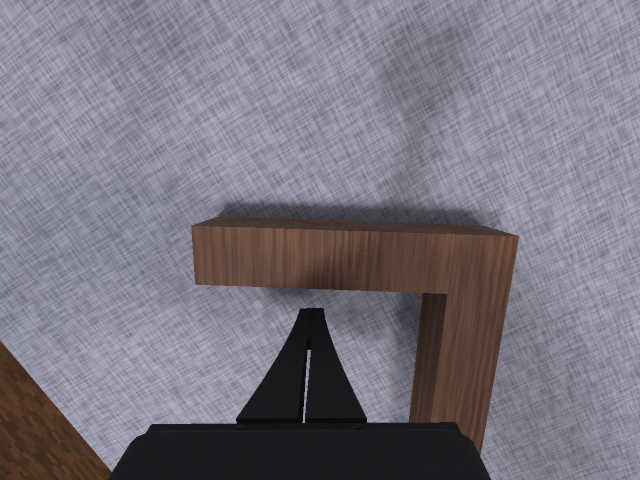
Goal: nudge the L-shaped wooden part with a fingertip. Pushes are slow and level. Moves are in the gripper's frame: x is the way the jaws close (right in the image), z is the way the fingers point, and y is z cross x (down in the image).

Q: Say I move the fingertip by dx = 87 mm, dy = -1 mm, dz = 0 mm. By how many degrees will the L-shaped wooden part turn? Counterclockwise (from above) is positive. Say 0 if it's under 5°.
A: 0
